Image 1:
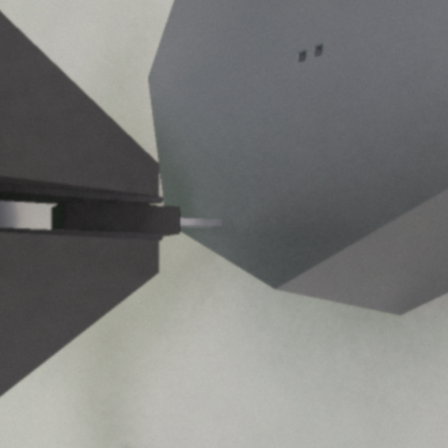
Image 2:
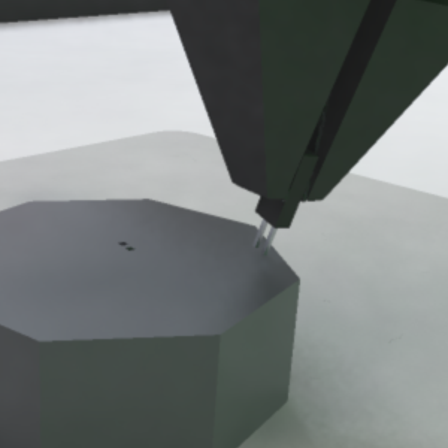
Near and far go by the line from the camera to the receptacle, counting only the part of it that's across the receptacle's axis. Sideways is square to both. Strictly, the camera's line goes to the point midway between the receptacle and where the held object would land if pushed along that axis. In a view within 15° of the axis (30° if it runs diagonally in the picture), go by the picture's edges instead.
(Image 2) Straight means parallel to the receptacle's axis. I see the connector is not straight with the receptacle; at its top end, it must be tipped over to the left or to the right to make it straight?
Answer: It must be tipped to the left.

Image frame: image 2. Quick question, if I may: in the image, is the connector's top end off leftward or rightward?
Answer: It is off 14.6° rightward.

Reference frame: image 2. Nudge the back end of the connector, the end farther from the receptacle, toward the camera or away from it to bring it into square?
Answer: Away from it

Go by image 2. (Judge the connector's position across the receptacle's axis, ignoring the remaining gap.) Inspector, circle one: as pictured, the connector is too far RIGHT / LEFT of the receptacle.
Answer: Right

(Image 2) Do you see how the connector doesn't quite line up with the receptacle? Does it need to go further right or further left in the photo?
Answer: It needs to go further left.

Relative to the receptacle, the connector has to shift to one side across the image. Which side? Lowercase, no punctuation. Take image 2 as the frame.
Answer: left
